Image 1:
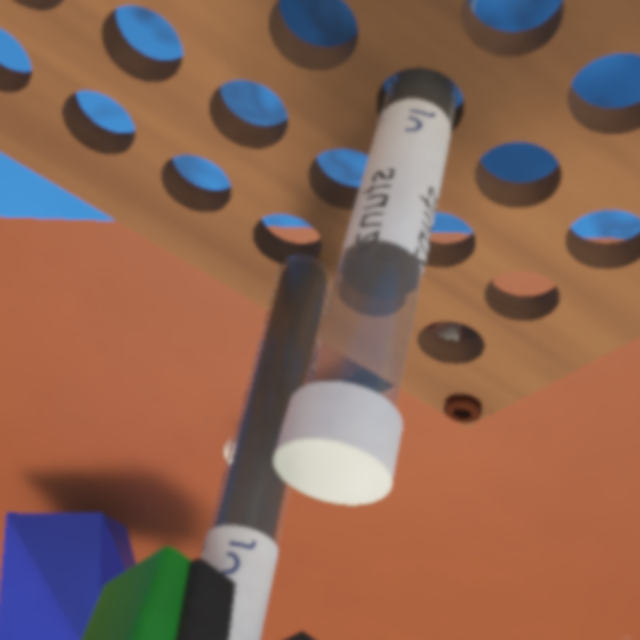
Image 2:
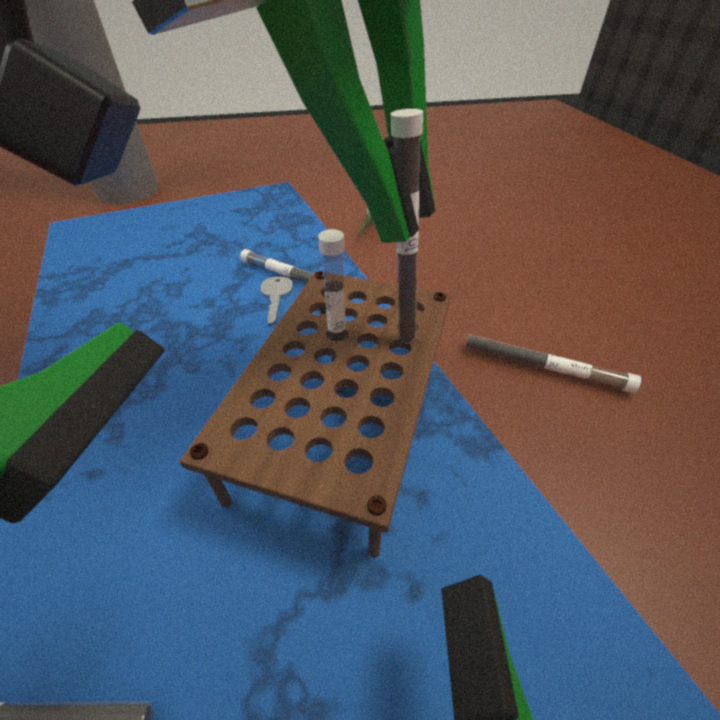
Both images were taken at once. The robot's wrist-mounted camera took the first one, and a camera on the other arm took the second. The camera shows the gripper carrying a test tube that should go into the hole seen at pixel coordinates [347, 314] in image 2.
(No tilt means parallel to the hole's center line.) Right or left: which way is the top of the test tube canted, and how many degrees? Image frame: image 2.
Left, 4.6 degrees

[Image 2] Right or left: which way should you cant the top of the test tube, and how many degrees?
Right, 4.6 degrees

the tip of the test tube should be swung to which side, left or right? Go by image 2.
left

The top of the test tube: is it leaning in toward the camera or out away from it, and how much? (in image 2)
Out away from the camera, 2.4 degrees

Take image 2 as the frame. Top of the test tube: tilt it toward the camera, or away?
Toward

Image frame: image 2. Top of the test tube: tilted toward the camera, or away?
Away

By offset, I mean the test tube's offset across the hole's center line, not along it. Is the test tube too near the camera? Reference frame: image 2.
Yes

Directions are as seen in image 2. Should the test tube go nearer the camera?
No

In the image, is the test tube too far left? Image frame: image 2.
No

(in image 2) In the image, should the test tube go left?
Yes

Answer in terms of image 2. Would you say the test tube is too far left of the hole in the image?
No
